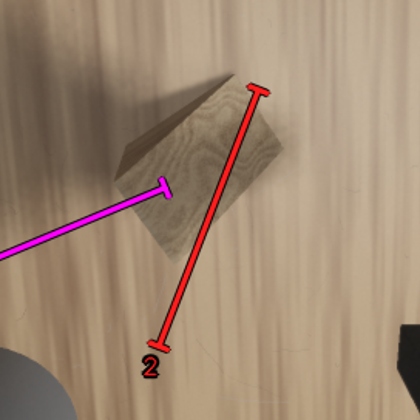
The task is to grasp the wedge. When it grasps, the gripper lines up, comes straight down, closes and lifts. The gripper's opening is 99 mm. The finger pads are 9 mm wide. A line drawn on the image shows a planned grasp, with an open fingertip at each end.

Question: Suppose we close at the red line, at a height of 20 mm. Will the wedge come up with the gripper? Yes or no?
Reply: No
